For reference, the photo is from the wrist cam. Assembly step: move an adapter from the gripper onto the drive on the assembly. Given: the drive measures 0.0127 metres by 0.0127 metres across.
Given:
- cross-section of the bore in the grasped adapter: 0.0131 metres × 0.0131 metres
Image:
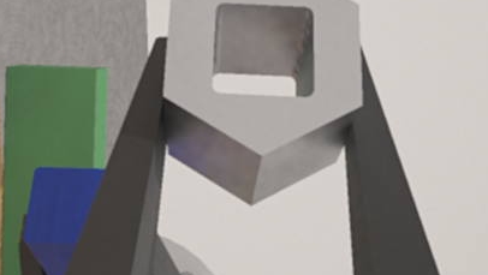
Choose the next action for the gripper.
Tilt the adapter's rear end 5.7° farther from the camera, pivoting on its leading end. Move the adapter 31.3 mm left and 3.4 mm closer to the camera. Then guide it straight on.

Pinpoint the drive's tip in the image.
(67, 204)

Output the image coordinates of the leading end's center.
(253, 113)

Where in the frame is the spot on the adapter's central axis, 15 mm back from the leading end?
(259, 74)

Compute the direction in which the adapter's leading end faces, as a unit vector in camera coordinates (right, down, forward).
[-0.03, 0.45, 0.89]

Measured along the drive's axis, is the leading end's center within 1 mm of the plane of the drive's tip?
no

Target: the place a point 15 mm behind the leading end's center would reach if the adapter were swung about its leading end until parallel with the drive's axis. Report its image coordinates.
(254, 66)

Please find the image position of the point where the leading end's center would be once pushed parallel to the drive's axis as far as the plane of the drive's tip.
(252, 142)

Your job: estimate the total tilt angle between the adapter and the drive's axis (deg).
5.9
